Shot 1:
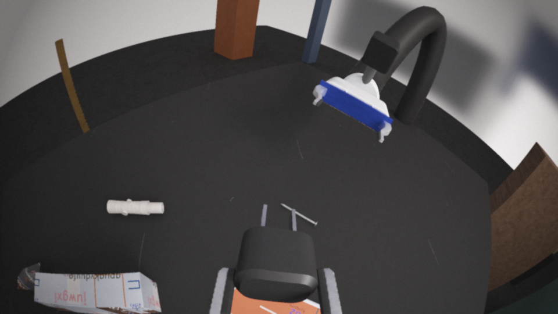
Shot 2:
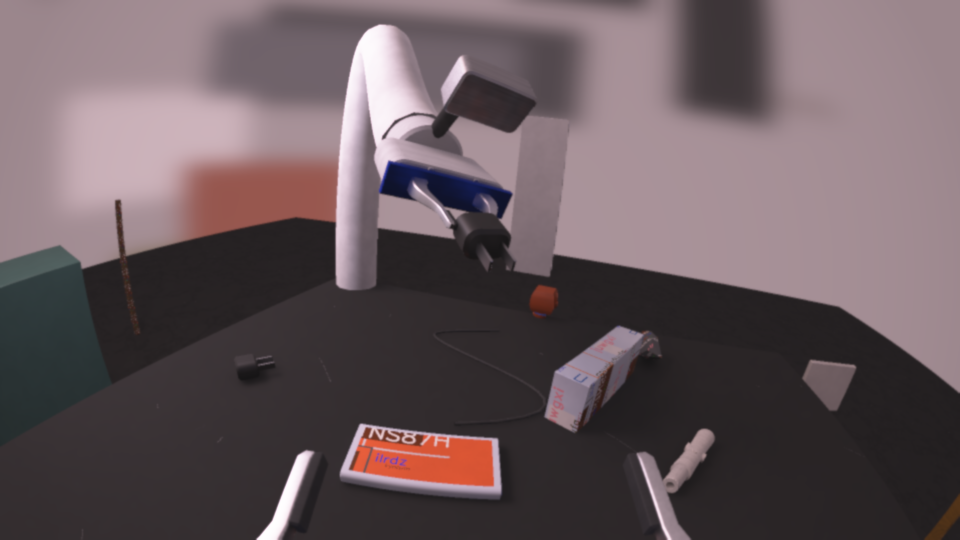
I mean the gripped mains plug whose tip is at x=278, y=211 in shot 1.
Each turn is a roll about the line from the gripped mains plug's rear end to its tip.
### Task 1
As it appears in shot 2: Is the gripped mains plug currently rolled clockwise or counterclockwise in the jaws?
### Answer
Counterclockwise

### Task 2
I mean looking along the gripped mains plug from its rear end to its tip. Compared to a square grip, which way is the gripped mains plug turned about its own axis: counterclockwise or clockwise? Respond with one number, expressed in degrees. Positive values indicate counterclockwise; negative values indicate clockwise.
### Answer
-11

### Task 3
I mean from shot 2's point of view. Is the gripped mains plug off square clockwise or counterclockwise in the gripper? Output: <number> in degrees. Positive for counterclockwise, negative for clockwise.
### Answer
+11

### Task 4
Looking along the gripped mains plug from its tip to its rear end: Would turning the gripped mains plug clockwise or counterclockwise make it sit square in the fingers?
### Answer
Clockwise
